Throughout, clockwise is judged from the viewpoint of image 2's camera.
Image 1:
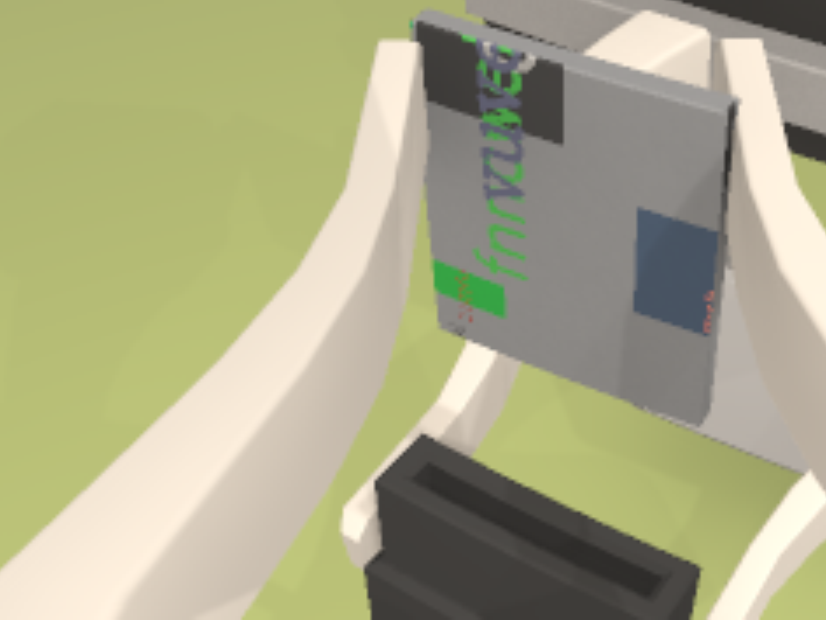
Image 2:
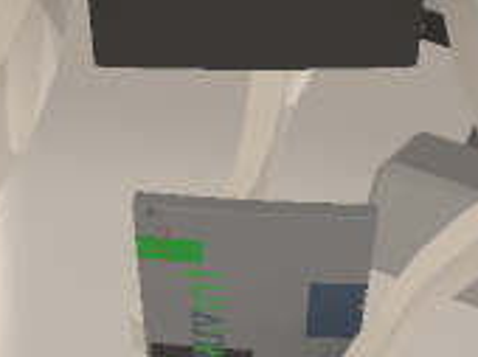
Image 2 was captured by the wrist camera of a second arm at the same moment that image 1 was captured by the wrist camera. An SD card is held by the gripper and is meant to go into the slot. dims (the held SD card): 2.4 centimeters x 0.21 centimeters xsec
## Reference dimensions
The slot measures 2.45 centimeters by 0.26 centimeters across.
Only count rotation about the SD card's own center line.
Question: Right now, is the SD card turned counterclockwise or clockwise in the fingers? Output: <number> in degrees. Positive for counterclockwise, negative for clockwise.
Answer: 28
